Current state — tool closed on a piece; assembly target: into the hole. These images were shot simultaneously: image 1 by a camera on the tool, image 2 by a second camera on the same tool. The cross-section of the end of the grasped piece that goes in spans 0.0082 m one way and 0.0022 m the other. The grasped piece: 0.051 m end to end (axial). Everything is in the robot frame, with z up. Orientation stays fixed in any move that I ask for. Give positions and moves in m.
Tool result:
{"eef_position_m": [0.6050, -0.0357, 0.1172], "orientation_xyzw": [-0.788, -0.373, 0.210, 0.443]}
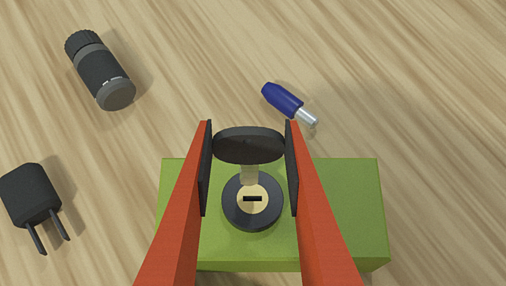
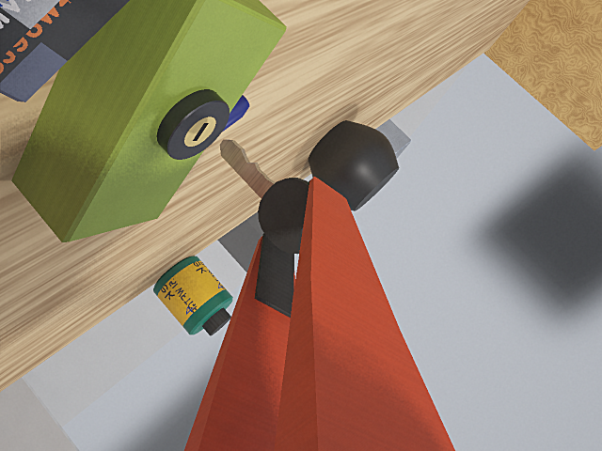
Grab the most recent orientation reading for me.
[-0.788, -0.373, 0.210, 0.443]
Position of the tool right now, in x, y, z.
[0.6050, -0.0357, 0.1172]
